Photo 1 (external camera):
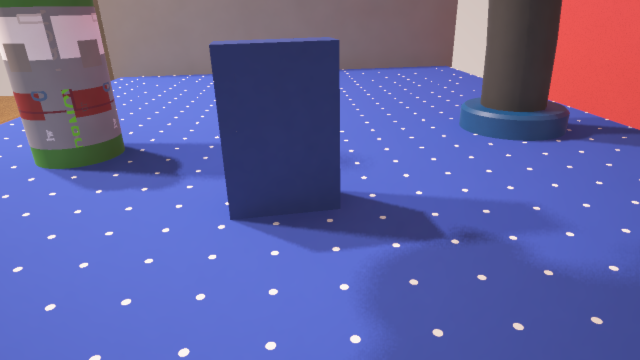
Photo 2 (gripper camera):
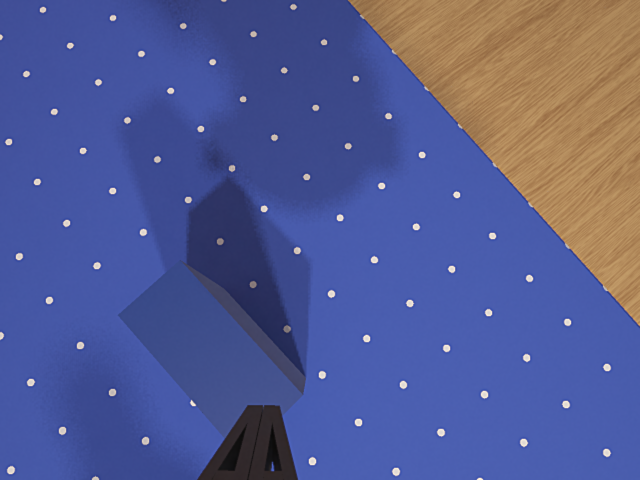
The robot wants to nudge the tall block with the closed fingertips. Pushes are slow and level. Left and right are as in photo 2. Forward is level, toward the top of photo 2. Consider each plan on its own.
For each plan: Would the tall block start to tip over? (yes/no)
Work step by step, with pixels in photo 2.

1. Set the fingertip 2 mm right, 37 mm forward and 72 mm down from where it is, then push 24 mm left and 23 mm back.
Center of mass: [230, 352]
Path: [290, 286] to [221, 350]
The push is 75 mm up, and the edge of the base is 13 mm past the center of mass.
Tipping takes table friction over about 0.2, and most tables have more.
Answer: yes

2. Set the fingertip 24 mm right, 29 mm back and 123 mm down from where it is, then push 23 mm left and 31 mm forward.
Center of mass: [230, 352]
Path: [343, 449] to [291, 375]
The push is 24 mm up, and the edge of the base is 31 mm past the center of mass.
Tipping takes table friction over about 1.3, and most tables have less.
Answer: no
